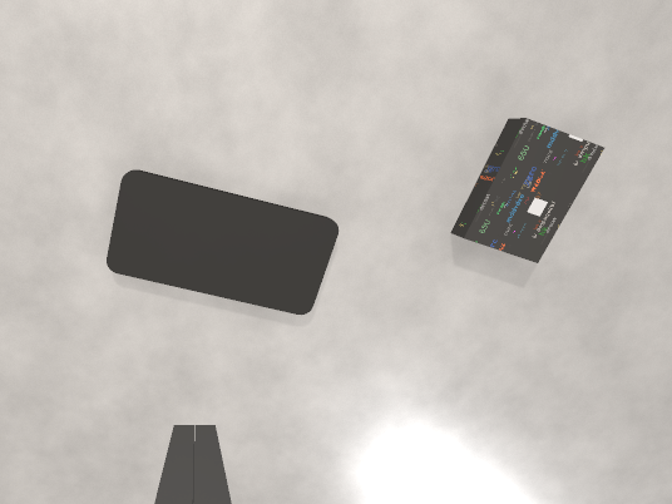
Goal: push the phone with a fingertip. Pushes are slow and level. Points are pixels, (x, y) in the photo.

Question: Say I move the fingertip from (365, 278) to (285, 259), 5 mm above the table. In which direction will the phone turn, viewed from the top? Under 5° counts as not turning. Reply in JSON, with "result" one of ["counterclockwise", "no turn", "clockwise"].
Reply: {"result": "no turn"}
